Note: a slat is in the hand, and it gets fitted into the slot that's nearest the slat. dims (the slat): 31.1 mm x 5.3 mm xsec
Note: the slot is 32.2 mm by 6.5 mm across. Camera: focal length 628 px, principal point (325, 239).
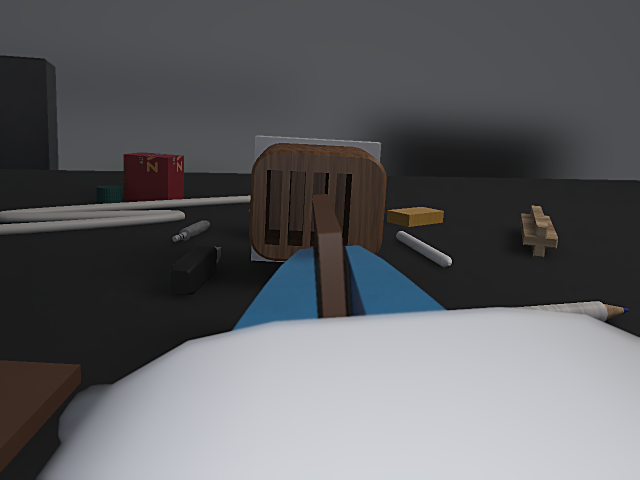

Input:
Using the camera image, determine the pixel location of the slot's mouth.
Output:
(319, 210)
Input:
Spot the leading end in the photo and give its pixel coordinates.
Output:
(322, 238)
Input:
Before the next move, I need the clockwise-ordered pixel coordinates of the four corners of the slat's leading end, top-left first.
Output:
(312, 194), (327, 193), (332, 280), (317, 281)
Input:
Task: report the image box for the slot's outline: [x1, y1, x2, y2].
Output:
[309, 172, 329, 247]
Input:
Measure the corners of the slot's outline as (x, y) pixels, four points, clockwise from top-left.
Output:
(313, 172), (329, 173), (324, 247), (309, 246)
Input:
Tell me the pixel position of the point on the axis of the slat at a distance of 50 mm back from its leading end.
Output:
(327, 268)
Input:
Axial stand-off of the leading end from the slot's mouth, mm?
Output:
Hard to tell from nearly end-on: probably 33 to 61 mm. A look from the side would settle it.
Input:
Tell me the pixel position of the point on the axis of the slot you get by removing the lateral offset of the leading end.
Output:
(322, 232)
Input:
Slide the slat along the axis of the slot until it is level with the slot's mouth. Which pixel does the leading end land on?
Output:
(319, 214)
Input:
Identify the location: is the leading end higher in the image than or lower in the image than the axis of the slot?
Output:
Lower
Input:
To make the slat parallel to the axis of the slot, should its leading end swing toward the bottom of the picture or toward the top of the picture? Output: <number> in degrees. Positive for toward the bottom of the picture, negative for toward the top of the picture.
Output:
-2
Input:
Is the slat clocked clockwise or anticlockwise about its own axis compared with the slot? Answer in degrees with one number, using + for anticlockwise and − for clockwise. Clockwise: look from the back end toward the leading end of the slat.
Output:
+7
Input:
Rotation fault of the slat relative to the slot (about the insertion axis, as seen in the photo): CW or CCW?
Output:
CCW
